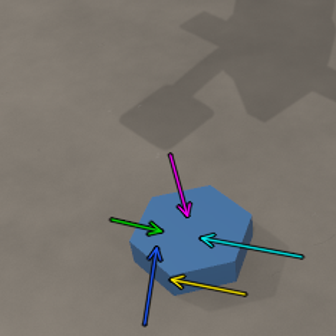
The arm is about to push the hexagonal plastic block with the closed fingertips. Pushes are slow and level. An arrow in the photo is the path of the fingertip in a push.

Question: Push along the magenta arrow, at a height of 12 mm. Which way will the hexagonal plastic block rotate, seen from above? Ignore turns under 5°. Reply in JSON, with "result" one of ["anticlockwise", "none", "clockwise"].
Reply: {"result": "none"}
